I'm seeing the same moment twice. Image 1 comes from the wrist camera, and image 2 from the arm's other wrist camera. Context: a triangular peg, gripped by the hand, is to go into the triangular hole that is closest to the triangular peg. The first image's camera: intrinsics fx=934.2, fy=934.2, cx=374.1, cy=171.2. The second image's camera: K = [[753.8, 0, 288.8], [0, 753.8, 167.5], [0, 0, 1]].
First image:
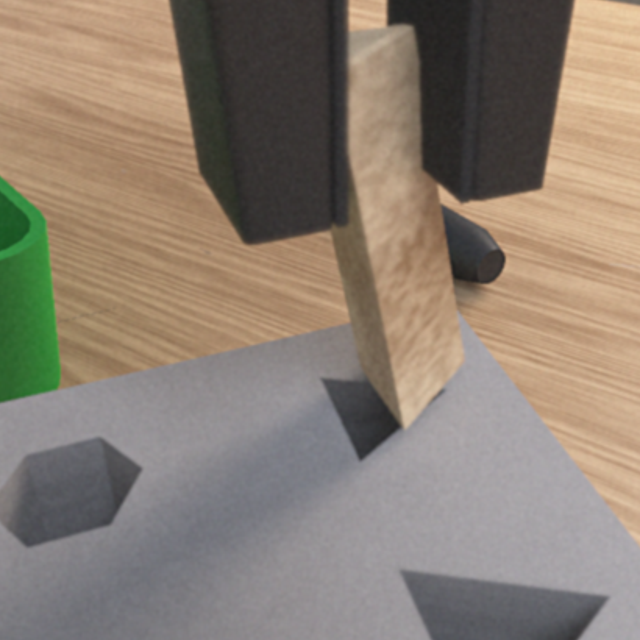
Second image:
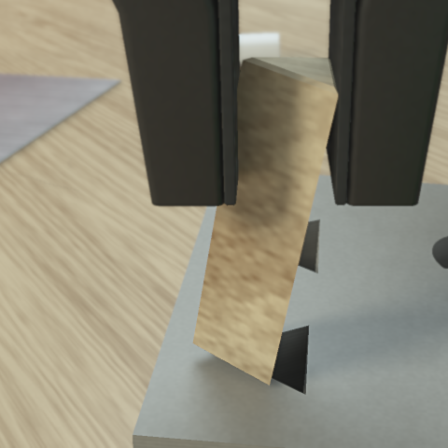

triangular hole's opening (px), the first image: x=375, y=407
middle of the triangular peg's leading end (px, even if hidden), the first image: x=410, y=388
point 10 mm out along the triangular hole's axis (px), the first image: x=372, y=334
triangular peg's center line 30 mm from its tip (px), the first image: x=366, y=159
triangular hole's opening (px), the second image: x=276, y=355
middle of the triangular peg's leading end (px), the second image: x=243, y=353
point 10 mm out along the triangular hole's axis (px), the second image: x=280, y=296
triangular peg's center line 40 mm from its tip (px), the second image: x=300, y=86
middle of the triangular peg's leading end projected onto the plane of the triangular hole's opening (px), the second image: x=243, y=357
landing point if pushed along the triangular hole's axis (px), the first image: x=410, y=392

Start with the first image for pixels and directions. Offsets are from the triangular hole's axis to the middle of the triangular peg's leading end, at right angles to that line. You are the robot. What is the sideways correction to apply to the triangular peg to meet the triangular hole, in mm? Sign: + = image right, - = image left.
-4 mm

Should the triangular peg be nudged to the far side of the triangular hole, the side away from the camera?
No

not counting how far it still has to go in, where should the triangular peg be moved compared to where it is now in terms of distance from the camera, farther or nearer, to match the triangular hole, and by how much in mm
nearer, 2 mm

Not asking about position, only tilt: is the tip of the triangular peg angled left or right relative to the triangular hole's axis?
right

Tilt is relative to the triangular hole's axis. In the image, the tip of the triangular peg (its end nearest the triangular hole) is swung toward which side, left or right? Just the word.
right

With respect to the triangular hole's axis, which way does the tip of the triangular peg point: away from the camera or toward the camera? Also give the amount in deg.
away, 2°

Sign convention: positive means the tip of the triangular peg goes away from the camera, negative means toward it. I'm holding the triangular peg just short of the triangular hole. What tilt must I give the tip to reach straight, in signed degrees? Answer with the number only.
-2
